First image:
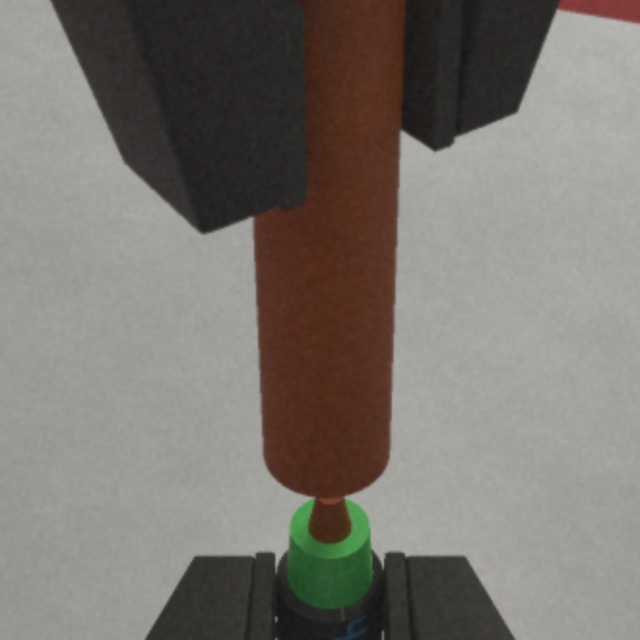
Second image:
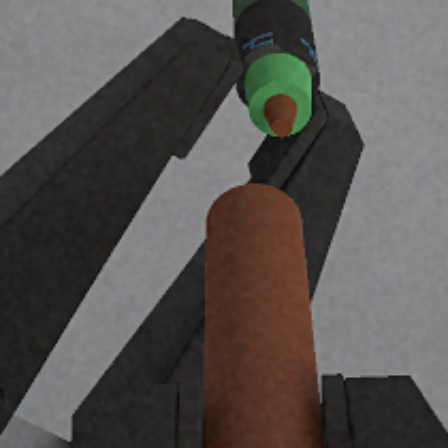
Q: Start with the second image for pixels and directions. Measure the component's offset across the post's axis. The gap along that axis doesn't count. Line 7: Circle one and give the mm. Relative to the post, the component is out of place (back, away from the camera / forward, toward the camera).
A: Back, away from the camera, 5.8 mm
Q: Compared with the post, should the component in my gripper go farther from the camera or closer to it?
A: It should go closer to the camera.
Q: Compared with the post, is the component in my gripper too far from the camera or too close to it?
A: It's too far from the camera.
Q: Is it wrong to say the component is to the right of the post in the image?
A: Yes
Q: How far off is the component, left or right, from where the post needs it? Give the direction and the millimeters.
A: 4.8 mm left
